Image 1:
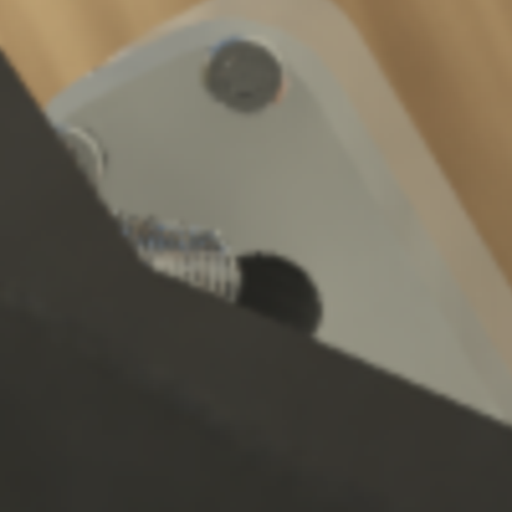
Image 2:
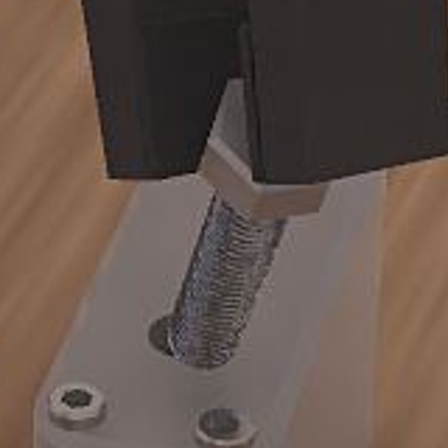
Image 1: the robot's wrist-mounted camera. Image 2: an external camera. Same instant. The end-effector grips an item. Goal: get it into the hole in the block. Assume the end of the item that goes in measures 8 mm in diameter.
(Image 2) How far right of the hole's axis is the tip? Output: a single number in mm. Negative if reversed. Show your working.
Tip at [202, 338], hole at [186, 335]
Gap along the axis ≈ 3.5 mm
Pushed straight in, it lands at [201, 364]
Its miss has a component of 15.8 px right
Scale that way ≈ 9.15 px/mm
Offset = 15.8 / 9.15 = 1.7 mm
Answer: 1.7
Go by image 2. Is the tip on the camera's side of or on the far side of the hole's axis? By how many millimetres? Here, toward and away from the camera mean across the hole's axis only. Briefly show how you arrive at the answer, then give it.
Image 2: tip at [202, 338], hole at [186, 335]
Image 1: tip at [196, 277], hole at [264, 305]
Let g be the gap along the axis, d the offset away from image 2's camera, and s the offset to the right in image 2
s ≈ 1.7 mm
In image 2 it looks -0.2 mm out along the axis: 0.81 g + 0.59 d = -0.2
In image 1 it looks -5.3 mm across the axis (right is positive): 0.85 d - 0.53 s = -5.3
Solving: g = 3.5 mm, d = -5.2 mm
Answer: Camera's side, 5.2 mm
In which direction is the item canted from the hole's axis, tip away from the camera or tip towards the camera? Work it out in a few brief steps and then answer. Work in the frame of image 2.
If it were straight, the item would be seen about 54° from end-on
It's seen about 25° from end-on
Its back end leans 54 - 25 = 29° towards the camera, so its tip points away from the camera
Answer: Away
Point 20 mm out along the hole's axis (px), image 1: [238, 388]
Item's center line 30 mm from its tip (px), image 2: [246, 218]
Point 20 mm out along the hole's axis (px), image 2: [190, 184]
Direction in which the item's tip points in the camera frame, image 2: [-0.10, 0.45, 0.89]
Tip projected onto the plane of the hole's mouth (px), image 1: [202, 266]
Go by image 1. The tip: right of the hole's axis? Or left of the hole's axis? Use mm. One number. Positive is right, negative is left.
-5.4
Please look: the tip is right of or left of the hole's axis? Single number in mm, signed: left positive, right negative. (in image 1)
5.4
